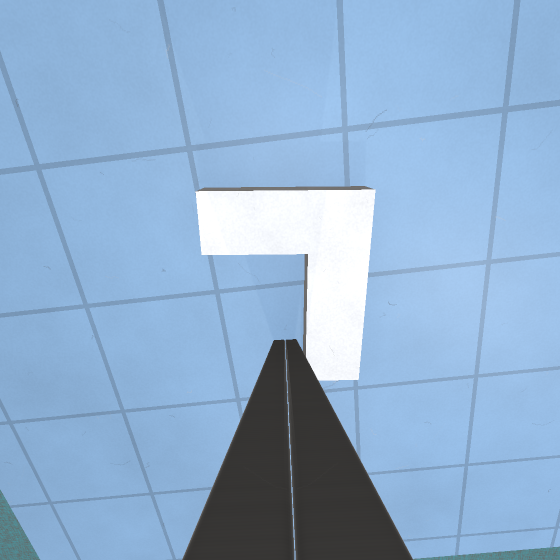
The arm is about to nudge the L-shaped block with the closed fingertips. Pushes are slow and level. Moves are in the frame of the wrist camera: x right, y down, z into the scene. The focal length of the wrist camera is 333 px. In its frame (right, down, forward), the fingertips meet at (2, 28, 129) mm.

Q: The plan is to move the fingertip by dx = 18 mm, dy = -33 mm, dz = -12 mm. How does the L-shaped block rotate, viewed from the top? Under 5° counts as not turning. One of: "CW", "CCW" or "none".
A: CCW
